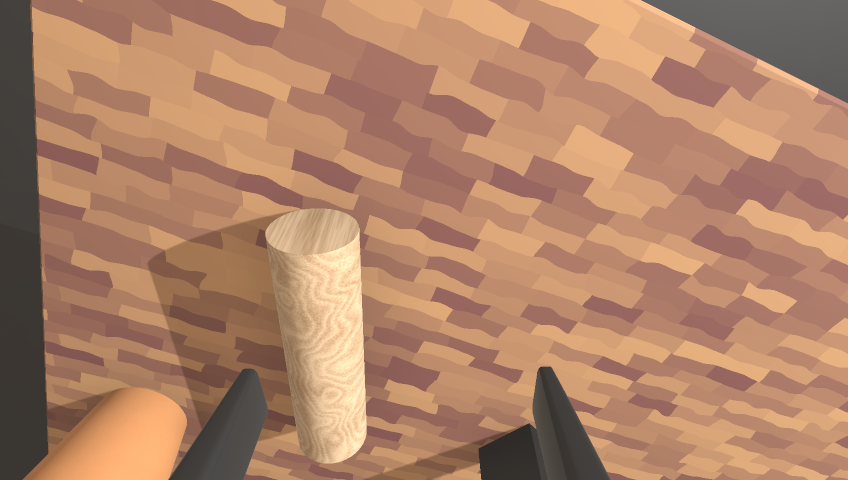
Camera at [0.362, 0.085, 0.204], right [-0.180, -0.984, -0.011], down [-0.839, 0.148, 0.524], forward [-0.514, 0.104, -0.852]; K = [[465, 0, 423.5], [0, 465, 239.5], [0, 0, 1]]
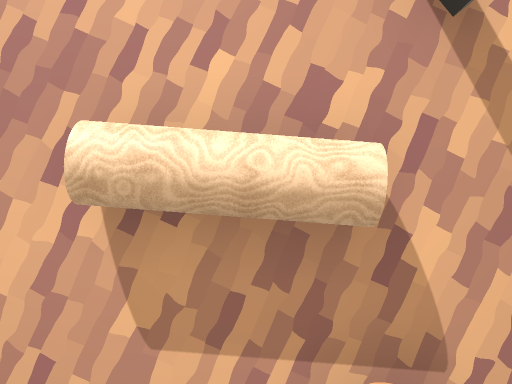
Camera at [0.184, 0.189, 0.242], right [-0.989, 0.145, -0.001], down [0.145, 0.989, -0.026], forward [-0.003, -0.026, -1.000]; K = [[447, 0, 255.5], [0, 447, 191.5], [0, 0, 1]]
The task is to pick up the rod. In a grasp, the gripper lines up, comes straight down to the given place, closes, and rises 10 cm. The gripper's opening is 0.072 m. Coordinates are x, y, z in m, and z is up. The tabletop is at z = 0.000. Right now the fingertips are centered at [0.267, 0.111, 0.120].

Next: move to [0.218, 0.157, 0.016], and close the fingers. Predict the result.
It's held firmly, and lifts cleanly.

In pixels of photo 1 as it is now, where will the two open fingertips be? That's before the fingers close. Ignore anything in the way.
[272, 304] and [410, 303]

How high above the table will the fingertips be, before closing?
0.016 m
